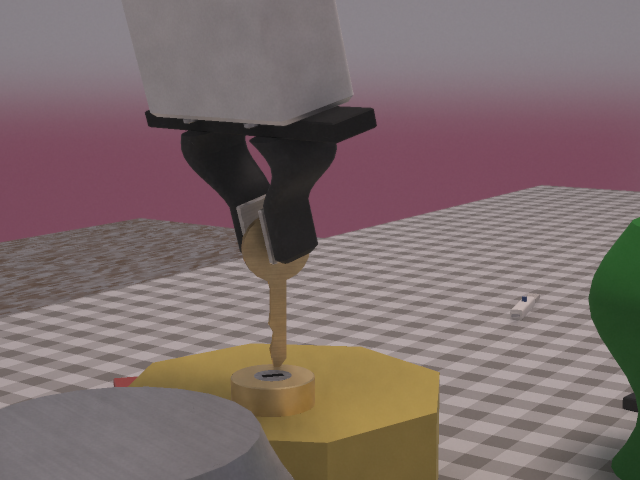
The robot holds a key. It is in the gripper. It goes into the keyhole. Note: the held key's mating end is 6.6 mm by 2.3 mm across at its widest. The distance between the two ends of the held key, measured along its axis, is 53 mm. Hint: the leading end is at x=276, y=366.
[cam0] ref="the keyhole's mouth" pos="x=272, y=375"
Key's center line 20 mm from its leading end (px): x=276, y=309
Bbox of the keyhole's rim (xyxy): [261, 373, 284, 377]
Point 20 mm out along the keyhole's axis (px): x=272, y=316
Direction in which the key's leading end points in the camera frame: [0.00, 0.98, 0.20]
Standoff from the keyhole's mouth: 0.4 mm
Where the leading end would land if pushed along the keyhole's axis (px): x=276, y=367
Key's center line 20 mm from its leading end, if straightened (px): x=275, y=308
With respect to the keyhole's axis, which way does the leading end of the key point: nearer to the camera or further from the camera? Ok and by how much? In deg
Further, 2°
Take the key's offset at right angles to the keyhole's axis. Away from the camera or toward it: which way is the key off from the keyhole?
away
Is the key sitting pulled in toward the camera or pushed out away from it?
Pushed out away from the camera, 9.7 mm.
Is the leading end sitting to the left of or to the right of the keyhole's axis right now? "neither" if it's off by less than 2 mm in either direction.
neither
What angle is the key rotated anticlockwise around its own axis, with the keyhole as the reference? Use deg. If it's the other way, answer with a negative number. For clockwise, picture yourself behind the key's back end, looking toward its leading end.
0
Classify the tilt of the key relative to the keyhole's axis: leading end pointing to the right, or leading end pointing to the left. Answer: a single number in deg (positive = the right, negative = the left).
0
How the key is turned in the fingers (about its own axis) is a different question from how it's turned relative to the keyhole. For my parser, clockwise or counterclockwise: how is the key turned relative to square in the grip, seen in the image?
clockwise
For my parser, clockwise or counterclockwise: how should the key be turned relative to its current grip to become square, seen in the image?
counterclockwise
